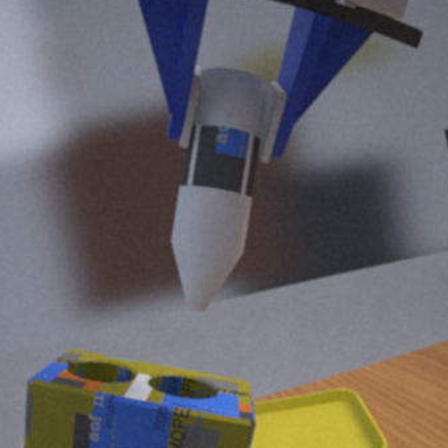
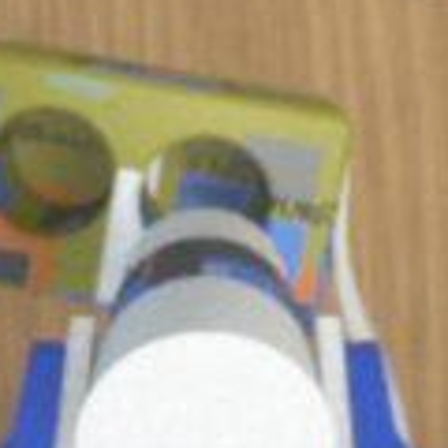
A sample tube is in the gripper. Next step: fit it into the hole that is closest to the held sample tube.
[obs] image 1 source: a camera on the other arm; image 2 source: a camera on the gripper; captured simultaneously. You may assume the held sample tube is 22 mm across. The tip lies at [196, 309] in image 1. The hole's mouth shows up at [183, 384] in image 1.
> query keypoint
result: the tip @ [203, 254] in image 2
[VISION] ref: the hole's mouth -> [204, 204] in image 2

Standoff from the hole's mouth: 26 mm
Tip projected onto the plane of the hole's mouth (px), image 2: [203, 219]
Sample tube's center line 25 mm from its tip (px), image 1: [209, 229]

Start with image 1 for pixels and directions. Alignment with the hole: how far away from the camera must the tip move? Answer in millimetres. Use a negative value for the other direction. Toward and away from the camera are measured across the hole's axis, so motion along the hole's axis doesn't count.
3

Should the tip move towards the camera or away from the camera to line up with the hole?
Away
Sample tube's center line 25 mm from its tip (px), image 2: [203, 299]

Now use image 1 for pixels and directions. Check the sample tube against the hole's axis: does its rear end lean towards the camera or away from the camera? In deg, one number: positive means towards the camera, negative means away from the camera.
0.0

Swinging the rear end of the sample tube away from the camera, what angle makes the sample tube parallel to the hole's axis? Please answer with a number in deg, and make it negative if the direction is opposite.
0.0
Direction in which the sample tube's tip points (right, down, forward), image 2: [0.01, 0.00, 1.00]
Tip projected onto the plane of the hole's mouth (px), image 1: [183, 387]

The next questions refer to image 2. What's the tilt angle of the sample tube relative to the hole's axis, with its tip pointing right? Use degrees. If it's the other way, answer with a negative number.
0.0
